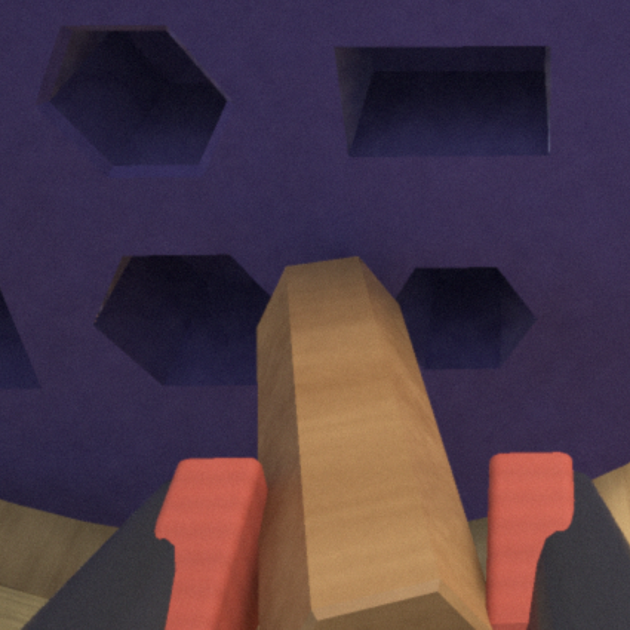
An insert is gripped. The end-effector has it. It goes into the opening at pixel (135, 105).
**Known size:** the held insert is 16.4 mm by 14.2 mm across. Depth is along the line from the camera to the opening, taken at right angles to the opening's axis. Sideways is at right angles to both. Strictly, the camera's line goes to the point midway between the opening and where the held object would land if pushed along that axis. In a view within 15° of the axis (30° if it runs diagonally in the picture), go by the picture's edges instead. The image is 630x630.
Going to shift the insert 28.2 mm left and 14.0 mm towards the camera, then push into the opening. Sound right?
Not yet. Swing the insert's tail end 6.9 degrees left and 18.9 degrees away from the camera, pivoting on its tip. Then make that move, and slide it straight in.
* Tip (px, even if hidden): (329, 313)
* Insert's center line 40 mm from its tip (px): (365, 540)
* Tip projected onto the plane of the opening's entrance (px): (335, 287)
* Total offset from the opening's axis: 31.5 mm
